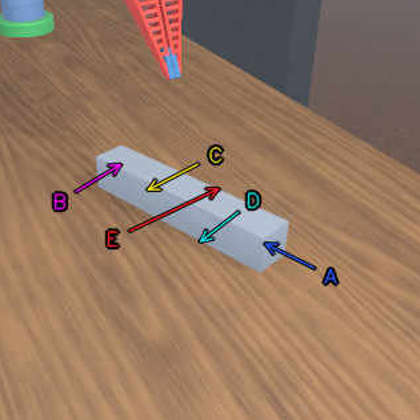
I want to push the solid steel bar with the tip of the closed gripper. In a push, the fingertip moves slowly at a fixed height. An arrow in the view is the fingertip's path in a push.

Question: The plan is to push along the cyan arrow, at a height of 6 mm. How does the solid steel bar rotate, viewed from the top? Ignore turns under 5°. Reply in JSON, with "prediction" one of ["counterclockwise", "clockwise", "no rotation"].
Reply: {"prediction": "clockwise"}
